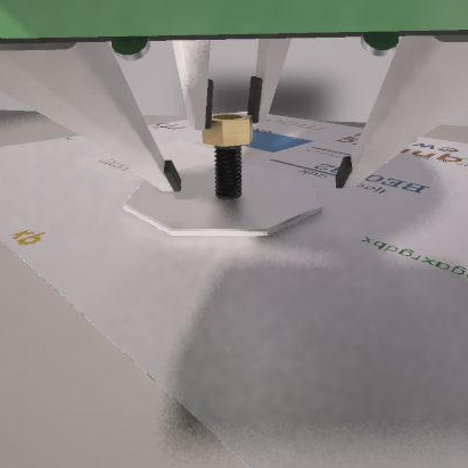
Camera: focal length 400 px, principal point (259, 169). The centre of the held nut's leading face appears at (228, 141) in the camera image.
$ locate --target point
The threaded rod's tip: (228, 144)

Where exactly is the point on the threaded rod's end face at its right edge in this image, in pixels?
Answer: (241, 144)
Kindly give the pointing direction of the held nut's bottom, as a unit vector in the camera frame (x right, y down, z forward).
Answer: [0.00, 0.96, 0.29]
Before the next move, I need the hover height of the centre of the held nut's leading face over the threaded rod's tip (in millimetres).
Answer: 1.3 mm
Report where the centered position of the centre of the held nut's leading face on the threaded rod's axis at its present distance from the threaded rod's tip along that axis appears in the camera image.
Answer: (228, 141)
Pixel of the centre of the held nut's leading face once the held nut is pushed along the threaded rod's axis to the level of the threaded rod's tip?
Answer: (228, 144)
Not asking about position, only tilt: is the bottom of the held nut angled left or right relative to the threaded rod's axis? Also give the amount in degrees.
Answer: right, 1°
